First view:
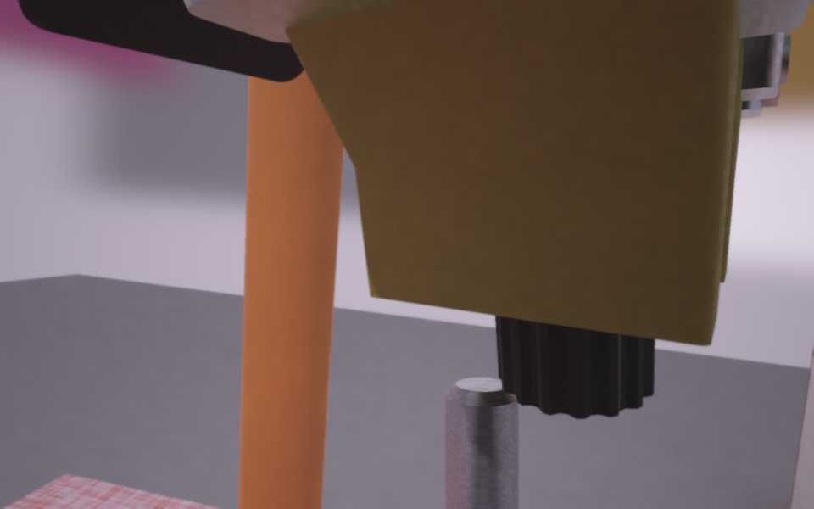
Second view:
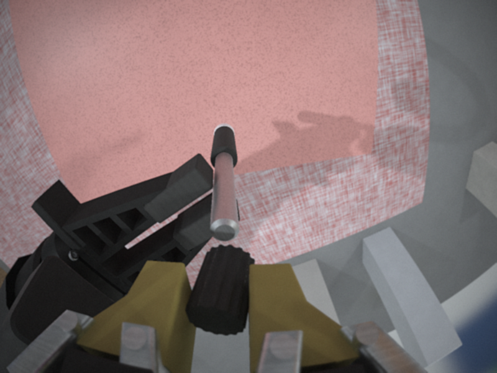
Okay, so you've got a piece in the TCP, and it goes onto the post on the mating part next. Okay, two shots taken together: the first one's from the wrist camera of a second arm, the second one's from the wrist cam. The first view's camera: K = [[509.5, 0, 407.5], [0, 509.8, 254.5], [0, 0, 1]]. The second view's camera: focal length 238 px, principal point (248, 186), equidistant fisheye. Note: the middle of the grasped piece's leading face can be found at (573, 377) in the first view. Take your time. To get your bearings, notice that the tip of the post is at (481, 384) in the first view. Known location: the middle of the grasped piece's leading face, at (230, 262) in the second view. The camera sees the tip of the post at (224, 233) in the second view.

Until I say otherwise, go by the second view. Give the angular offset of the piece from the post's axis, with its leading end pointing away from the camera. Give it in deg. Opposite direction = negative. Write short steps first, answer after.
Leading end at (230, 262)
10 mm back along its center line: (222, 290)
If it were straight, that would be at (231, 289)
The difference has a component of 1.0 px farther from the camera
At about 2.27 px/mm, that's 1.0 / 2.27 = 0.4 mm
Its back end leans asin(0.4 / 10) = 2° that way, so its leading end points closer to the camera
Answer: -2
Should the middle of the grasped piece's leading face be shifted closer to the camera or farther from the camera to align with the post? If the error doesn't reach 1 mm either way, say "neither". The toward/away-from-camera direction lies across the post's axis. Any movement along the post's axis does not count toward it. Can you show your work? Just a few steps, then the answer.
The second view: leading end at (230, 262), post at (224, 233)
The first view: leading end at (573, 377), post at (481, 384)
Let g be the gap along the axis, d the offset away from the second view's camera, and s the offset to the right in the second view
s ≈ 1.3 mm
In the second view it looks 8.7 mm out along the axis: 0.63 g + 0.78 d - 0.01 s = 8.7
In the first view it looks 1.0 mm out along the axis: 0.96 g - 0.12 d + 0.24 s = 1.0
Solving: g = 1.9 mm, d = 9.6 mm
Answer: closer
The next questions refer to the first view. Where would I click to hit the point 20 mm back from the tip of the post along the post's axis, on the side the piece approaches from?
(481, 203)
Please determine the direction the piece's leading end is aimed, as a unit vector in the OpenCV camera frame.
[0.10, 0.96, 0.24]
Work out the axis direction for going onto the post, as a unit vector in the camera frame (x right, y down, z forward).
[0.00, 1.00, 0.03]
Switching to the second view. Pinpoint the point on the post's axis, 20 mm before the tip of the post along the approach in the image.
(226, 292)
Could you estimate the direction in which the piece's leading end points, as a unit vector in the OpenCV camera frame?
[0.14, -0.50, 0.86]
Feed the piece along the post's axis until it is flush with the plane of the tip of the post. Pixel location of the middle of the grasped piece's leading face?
(230, 258)
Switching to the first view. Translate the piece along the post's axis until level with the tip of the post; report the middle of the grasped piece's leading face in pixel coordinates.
(573, 395)
